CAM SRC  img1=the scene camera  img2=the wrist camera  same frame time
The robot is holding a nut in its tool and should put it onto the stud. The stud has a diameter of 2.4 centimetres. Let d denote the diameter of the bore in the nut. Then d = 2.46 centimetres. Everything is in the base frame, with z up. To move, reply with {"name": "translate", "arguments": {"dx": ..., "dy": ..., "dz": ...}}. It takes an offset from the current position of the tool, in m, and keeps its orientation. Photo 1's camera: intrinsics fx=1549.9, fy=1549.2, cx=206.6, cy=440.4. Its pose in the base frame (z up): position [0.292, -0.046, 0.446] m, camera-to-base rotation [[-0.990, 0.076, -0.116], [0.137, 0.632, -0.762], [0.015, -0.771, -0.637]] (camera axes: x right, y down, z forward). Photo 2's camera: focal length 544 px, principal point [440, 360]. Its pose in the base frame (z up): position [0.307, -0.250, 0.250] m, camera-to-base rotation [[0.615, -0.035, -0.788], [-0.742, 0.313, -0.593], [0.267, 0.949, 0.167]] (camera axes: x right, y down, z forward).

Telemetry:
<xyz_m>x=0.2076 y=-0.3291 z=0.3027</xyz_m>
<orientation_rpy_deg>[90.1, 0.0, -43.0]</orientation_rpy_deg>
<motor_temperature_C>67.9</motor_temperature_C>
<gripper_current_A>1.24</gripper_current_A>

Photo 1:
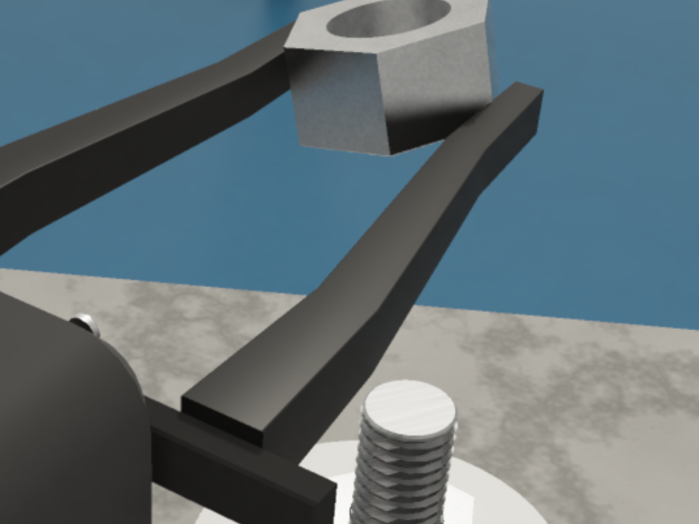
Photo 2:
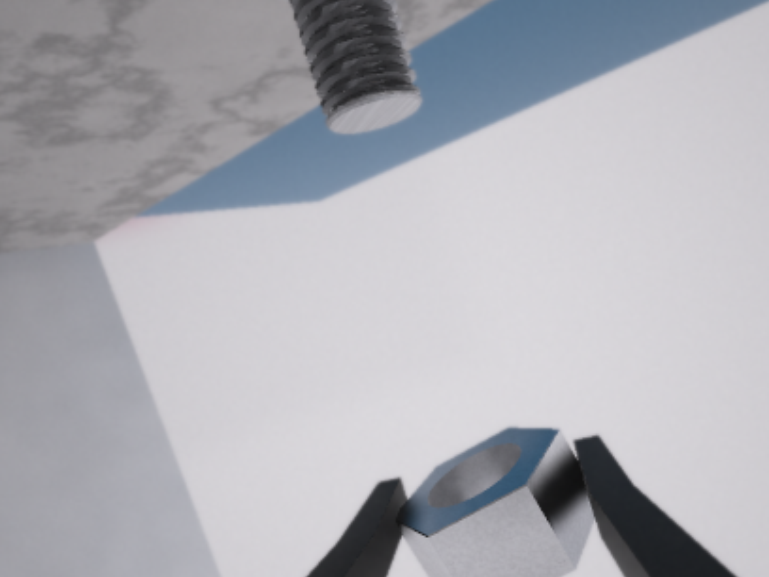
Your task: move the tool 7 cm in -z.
{"name": "translate", "arguments": {"dx": 0.0000, "dy": 0.0000, "dz": -0.0700}}

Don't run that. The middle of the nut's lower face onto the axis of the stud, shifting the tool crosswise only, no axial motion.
{"name": "translate", "arguments": {"dx": -0.0130, "dy": -0.0105, "dz": 0.0000}}
